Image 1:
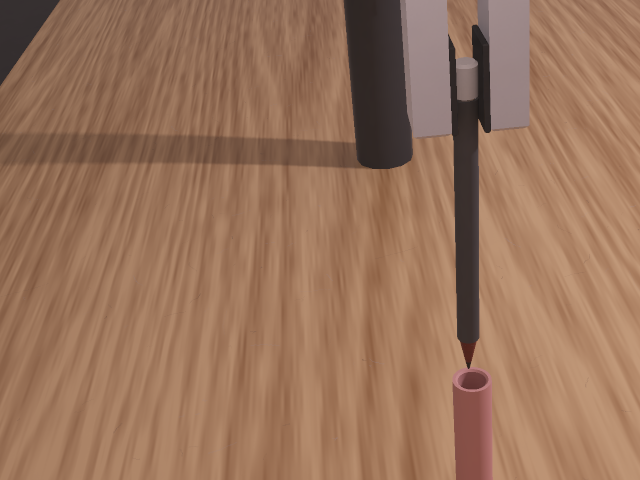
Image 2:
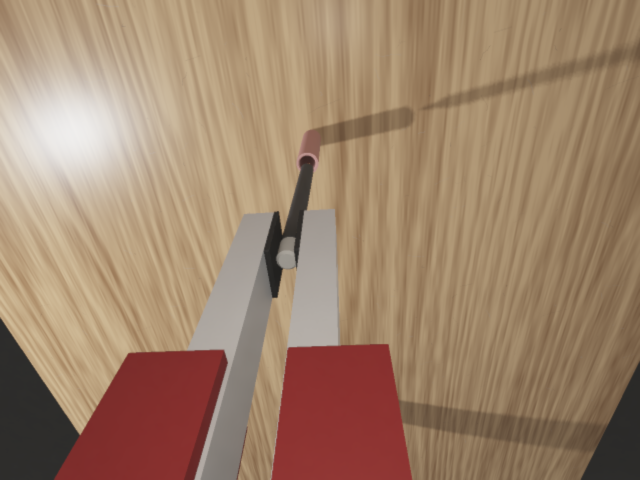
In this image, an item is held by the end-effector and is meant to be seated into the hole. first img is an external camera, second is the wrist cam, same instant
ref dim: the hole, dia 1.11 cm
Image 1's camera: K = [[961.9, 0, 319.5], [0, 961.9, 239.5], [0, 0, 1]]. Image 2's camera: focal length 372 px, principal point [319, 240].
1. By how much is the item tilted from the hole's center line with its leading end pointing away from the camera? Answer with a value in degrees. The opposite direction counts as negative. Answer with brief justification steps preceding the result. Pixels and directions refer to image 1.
If it were straight, the item would be seen about 52° from end-on
It's seen about 50° from end-on
Its back end leans 52 - 50 = 2° toward the camera, so its leading end points away from the camera
So: +2
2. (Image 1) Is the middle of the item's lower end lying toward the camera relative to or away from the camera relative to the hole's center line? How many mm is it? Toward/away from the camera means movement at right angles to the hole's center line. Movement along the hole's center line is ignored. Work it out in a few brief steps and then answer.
Image 1: leading end at [468, 368], hole at [471, 379]
Image 2: leading end at [308, 162], hole at [307, 163]
Let g be the gap along the axis, d the offset away from image 1's camera, and s the offset to the right in image 1
s ≈ -1.2 mm
In image 1 it looks 4.1 mm out along the axis: 0.78 g + 0.63 d = 4.1
In image 2 it looks -0.7 mm out along the axis: 0.32 g + 0.94 d + 0.11 s = -0.7
Solving: g = 7.9 mm, d = -3.3 mm
So: toward, 3.3 mm
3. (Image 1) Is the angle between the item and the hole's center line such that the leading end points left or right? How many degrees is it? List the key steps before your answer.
Leading end at [468, 368]
50 mm back along its center line: [467, 259]
If it were straight, that would be at [465, 257]
The difference has a component of 1.5 px right
At about 2.85 px/mm, that's 1.5 / 2.85 = 0.5 mm
Its back end leans asin(0.5 / 50) = 1° that way, so its leading end points left
So: left, 1 degree
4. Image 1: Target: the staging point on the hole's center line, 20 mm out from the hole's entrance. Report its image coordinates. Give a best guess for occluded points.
[470, 337]
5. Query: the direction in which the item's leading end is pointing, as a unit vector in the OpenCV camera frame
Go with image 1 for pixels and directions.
[0.09, 0.84, 0.54]
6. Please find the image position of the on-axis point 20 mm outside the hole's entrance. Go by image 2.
[305, 173]
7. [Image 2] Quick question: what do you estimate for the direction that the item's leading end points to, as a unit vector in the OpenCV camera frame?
[0.04, -0.47, 0.88]
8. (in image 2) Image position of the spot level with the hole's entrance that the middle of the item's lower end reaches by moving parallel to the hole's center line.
[309, 158]
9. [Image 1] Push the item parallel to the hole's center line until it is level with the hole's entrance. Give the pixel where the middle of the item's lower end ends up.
[469, 384]
